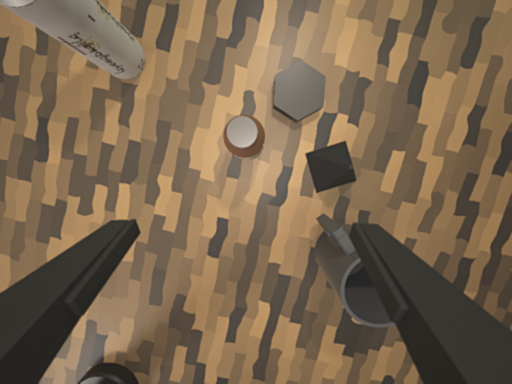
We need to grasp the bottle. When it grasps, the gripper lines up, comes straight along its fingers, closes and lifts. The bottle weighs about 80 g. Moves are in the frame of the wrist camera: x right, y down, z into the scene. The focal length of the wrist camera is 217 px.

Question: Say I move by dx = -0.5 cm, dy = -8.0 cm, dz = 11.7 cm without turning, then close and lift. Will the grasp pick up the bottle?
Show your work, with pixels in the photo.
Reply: Open fingertips: (197, 125) and (292, 125)
Their height above the table: 7.6 cm
Way in: clear.
The fingers overlap it by 1.8 cm from their tips.
Width at the pads: 2.7 cm
Once gripped, the pads press on it head-on.
Weight: about 80 g
Center of mass: (245, 139)
The pads can hold that.
Answer: Yes

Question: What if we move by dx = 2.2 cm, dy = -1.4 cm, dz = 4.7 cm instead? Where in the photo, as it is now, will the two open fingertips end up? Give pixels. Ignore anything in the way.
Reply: (210, 193) and (352, 195)

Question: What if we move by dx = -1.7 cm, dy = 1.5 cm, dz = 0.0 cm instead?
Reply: (101, 259) and (311, 262)
